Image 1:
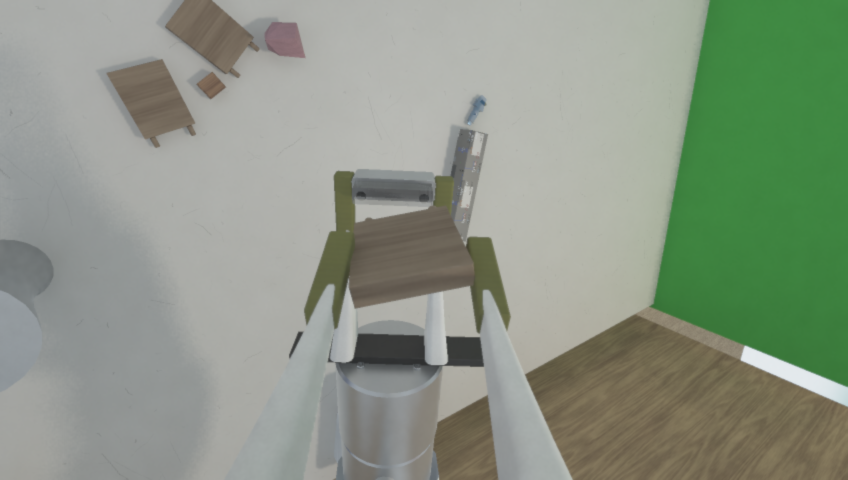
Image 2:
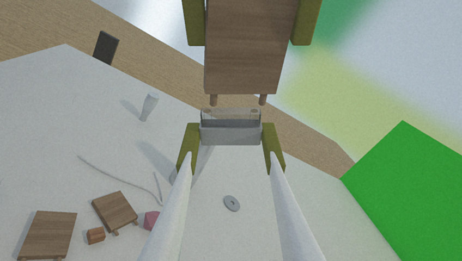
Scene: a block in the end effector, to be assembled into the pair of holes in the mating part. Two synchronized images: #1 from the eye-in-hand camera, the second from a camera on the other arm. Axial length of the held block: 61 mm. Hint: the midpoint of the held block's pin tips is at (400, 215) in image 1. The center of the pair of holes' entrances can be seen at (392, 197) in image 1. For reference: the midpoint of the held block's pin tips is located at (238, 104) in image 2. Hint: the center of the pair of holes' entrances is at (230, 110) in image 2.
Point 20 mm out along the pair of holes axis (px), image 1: (390, 214)
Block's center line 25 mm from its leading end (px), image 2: (243, 62)
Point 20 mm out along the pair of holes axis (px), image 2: (230, 81)
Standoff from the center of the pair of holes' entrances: 7.6 mm
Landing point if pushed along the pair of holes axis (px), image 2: (237, 115)
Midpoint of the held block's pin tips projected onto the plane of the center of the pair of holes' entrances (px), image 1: (401, 208)
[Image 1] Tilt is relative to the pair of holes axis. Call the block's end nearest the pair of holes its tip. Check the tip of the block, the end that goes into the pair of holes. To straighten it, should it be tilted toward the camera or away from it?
Toward the camera
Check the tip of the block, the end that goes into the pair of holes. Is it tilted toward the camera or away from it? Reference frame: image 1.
Away from it
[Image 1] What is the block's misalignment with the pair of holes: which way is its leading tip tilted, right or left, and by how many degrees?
Left, 6 degrees
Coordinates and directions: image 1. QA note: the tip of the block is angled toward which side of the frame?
Left
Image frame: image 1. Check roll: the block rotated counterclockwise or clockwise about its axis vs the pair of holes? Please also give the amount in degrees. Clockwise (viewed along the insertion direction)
12° counterclockwise
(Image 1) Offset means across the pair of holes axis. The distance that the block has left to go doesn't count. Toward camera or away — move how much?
5.2 mm toward the camera.
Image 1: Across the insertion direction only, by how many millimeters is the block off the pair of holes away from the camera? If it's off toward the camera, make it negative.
+5.2 mm
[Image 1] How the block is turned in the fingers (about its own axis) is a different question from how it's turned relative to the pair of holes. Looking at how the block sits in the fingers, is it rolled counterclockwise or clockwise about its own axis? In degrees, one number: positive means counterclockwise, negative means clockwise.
12
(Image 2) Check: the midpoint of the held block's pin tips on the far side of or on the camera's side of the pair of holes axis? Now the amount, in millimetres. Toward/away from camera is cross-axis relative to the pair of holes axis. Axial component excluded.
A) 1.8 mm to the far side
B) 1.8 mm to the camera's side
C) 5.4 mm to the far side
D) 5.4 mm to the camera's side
D
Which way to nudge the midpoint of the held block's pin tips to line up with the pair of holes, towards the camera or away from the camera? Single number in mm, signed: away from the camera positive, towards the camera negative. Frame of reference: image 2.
5.4
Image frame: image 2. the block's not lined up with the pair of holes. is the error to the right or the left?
to the right
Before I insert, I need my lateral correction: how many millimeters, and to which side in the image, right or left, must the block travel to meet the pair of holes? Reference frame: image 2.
4.4 mm, left
